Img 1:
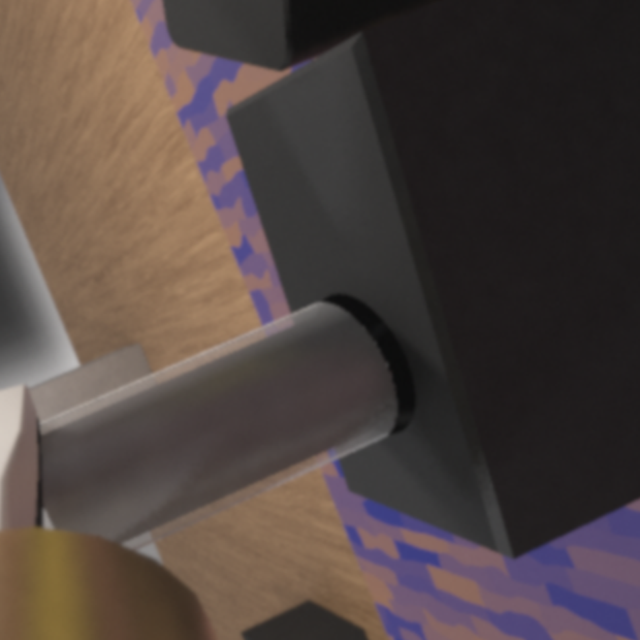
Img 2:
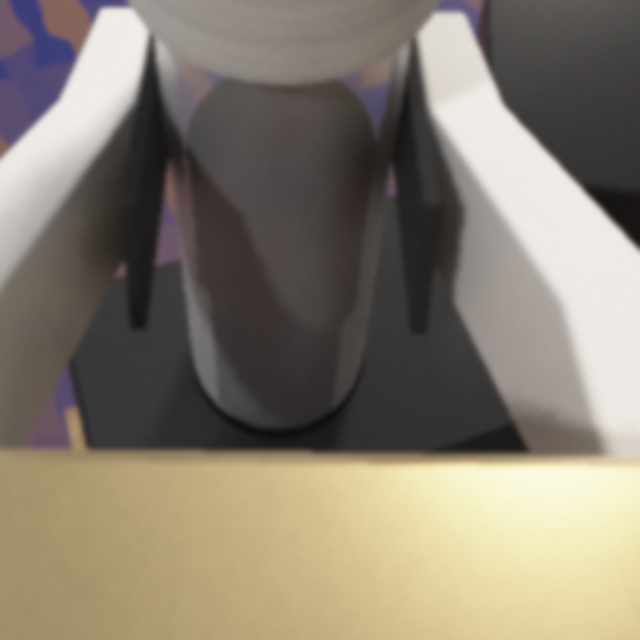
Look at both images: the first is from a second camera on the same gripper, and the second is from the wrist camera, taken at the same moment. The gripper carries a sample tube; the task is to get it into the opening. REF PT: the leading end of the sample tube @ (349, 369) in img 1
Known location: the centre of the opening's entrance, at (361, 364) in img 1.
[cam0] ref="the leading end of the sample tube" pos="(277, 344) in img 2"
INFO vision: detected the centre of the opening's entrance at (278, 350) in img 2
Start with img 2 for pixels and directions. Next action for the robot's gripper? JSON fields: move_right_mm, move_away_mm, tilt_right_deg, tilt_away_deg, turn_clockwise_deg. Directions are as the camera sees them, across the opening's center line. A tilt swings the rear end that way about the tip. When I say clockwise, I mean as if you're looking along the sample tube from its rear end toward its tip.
{"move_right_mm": 0.0, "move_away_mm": 0.0, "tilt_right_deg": 0, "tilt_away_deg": 0, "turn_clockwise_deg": 0}
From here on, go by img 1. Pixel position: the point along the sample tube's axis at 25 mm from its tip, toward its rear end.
(227, 424)
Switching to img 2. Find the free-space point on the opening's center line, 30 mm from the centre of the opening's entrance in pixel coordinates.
(279, 264)
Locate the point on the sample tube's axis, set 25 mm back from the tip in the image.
(278, 273)
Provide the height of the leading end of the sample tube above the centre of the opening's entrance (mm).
2.4
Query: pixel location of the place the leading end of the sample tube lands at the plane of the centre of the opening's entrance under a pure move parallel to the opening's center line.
(277, 350)
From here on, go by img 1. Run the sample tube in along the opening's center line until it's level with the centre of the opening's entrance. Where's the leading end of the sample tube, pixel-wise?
(361, 364)
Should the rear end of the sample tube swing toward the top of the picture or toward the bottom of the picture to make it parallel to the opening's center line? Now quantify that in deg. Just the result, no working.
0 degrees
